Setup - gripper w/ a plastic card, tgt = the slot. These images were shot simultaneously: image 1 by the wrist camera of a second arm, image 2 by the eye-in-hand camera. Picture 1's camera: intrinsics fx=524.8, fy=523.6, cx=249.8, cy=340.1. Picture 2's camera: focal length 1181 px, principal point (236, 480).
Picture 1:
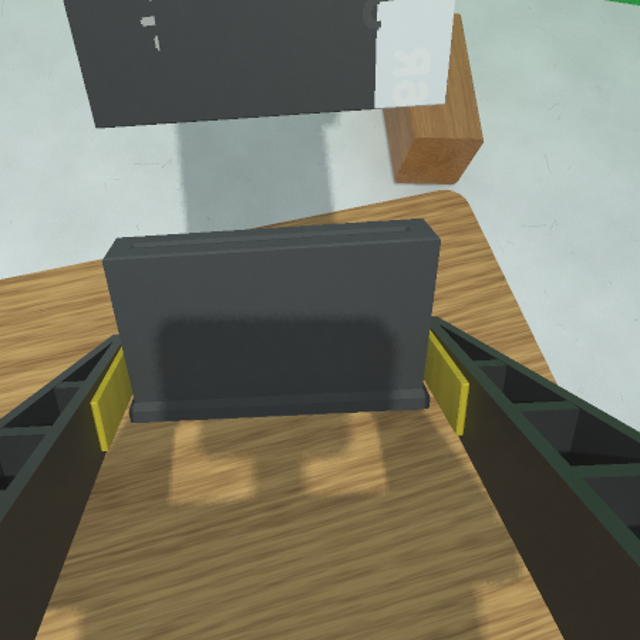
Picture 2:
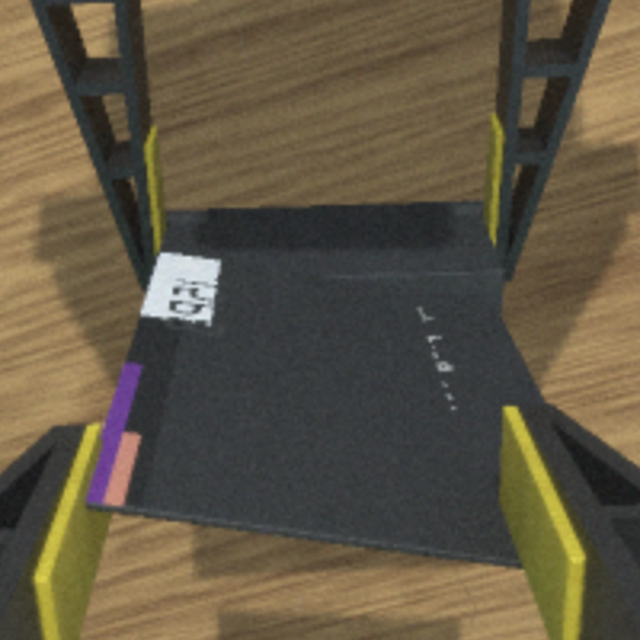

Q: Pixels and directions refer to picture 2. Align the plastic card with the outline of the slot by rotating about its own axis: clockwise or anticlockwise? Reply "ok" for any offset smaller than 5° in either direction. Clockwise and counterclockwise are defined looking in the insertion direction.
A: Anticlockwise
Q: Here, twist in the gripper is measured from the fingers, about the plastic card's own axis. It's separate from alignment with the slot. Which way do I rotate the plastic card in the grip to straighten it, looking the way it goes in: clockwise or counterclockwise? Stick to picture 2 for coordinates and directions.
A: counterclockwise
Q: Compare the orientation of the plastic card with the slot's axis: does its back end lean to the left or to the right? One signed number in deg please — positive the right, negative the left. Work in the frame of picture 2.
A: 2
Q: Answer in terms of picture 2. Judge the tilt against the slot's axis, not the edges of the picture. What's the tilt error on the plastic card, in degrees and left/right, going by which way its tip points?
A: 2° left
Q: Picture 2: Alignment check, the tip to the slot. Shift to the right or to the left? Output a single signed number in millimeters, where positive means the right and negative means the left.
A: -0.5
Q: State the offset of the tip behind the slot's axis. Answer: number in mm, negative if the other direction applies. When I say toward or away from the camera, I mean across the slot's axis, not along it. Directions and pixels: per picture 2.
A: -14.3
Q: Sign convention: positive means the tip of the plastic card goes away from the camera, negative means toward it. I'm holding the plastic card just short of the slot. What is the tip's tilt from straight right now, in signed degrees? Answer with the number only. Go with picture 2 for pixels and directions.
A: 3
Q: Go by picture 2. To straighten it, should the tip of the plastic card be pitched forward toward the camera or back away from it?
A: The tip should be pitched forward toward the camera.
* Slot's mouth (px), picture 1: (268, 237)
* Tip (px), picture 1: (258, 117)
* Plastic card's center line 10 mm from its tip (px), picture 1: (251, 42)
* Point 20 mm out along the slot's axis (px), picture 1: (262, 132)
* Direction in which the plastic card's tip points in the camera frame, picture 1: [0.10, 0.82, 0.56]
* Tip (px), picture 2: (326, 278)
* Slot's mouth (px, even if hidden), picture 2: (324, 307)
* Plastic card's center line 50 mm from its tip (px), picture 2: (341, 398)
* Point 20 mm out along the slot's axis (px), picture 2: (324, 349)
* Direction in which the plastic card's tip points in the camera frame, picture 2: [0.03, -0.45, 0.89]
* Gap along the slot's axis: 24.7 mm
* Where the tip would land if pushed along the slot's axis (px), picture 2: (326, 231)
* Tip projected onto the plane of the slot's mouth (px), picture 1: (266, 266)
